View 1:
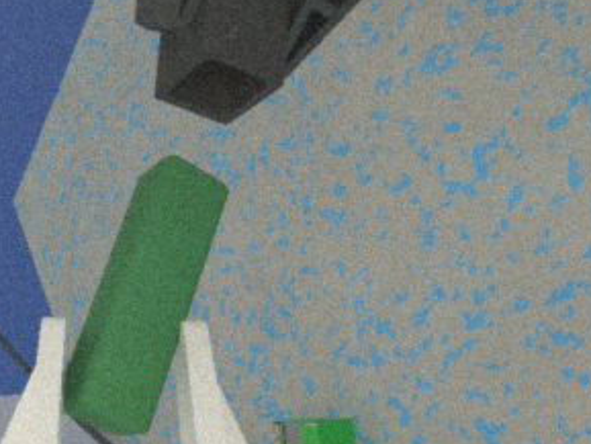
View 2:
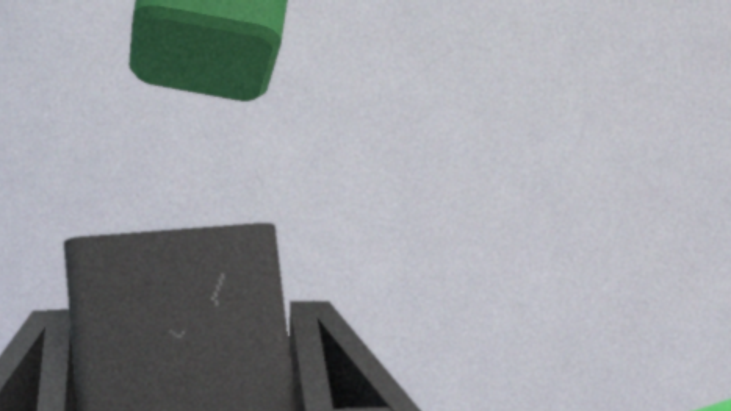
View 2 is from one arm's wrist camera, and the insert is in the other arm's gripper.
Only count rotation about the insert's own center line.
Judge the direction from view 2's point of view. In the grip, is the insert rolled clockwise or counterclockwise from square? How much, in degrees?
counterclockwise, 24°
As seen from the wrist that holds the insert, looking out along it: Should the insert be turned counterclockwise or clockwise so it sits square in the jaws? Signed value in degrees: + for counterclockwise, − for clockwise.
24
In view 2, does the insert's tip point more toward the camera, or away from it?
toward
